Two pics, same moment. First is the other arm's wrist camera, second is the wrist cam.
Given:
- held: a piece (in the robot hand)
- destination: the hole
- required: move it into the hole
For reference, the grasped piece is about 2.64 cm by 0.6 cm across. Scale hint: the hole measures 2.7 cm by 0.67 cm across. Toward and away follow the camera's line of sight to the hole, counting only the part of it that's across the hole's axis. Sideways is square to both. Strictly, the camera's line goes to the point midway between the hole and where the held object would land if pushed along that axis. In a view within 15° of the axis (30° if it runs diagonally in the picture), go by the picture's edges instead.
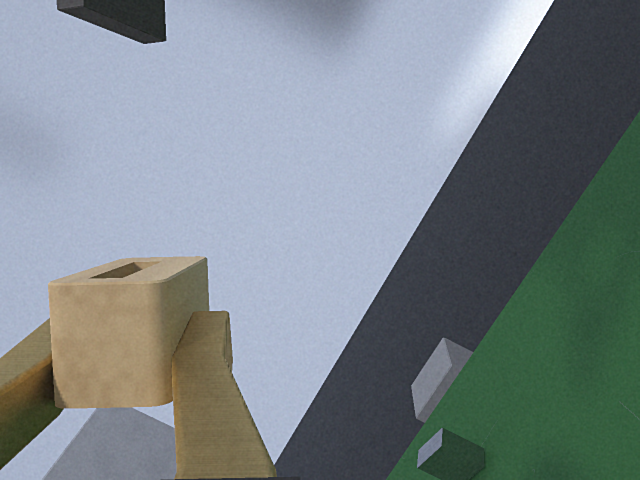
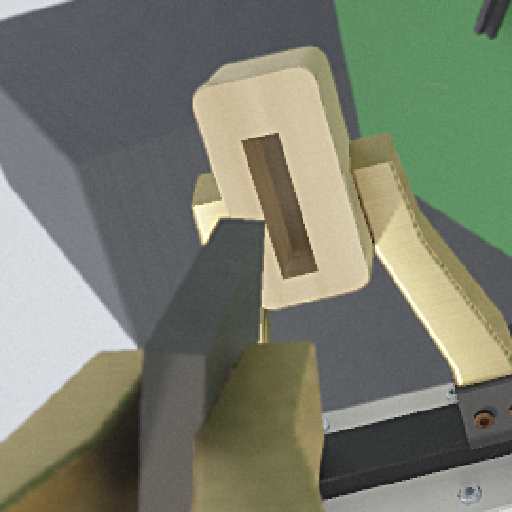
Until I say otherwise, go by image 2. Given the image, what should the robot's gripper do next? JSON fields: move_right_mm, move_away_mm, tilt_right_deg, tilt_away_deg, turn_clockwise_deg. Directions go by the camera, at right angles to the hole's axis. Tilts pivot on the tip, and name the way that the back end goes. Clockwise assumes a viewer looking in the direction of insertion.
{"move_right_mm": 0.0, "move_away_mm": 0.0, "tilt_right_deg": 0, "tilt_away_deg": 0, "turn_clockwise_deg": -19}
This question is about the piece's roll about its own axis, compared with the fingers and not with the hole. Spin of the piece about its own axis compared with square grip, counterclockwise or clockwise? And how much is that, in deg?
9.4° clockwise
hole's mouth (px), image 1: [128, 269]
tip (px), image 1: [117, 27]
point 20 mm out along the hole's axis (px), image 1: [124, 174]
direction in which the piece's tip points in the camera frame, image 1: [0.02, 1.00, 0.08]
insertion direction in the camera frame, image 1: [0.02, 1.00, 0.08]
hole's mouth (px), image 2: [280, 207]
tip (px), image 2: [238, 309]
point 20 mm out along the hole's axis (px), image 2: [266, 241]
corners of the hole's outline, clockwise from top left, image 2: [240, 140], [278, 132], [318, 271], [282, 279]
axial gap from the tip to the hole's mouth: 49.9 mm
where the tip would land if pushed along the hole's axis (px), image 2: [280, 207]
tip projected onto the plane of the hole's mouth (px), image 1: [128, 269]
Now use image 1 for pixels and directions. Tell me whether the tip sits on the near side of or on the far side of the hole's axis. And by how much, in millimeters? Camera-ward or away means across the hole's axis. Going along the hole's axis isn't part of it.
0.0 mm
